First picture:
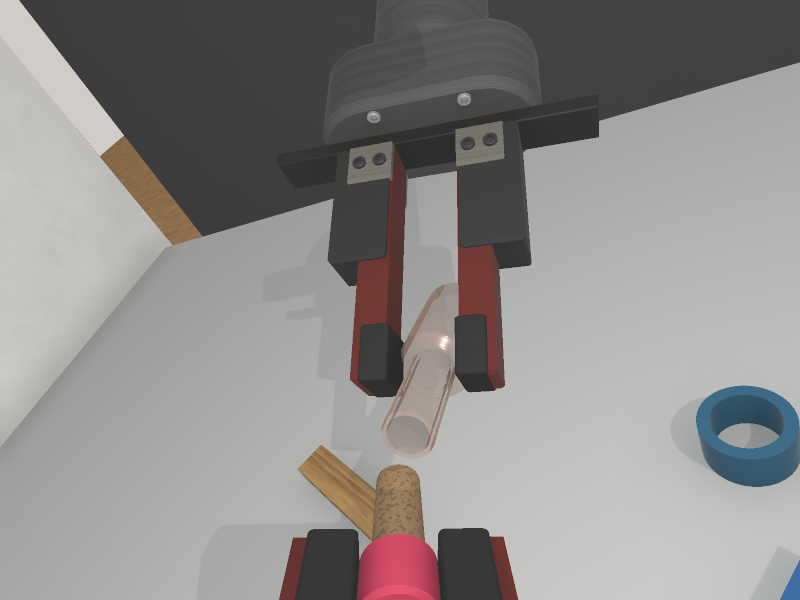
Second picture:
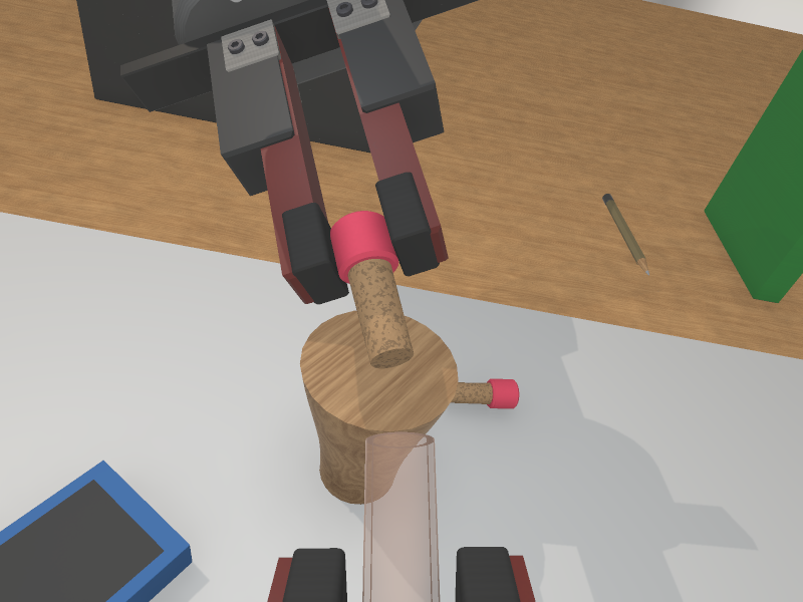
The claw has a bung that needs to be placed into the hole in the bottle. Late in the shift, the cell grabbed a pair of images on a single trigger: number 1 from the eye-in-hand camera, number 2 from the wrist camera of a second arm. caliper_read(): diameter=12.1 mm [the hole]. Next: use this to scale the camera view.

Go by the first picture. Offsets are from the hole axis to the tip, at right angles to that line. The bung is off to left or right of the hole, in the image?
Right
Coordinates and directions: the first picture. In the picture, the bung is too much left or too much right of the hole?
Too much right
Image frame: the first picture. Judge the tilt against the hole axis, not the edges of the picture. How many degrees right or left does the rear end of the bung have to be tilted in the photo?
13° left.
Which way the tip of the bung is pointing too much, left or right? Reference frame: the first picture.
It points too much to the left.
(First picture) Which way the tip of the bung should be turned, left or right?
It should be turned to the right.
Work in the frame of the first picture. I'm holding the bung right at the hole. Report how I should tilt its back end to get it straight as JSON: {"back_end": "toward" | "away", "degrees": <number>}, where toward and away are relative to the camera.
{"back_end": "away", "degrees": 4}
